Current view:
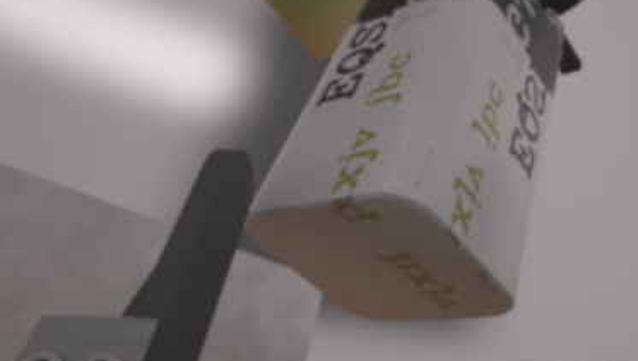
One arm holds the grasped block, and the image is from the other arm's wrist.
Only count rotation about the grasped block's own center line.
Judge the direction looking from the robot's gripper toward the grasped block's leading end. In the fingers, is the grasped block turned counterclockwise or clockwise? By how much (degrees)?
3 degrees counterclockwise

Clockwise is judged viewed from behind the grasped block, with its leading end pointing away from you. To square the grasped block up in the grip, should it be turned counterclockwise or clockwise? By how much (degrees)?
3 degrees clockwise
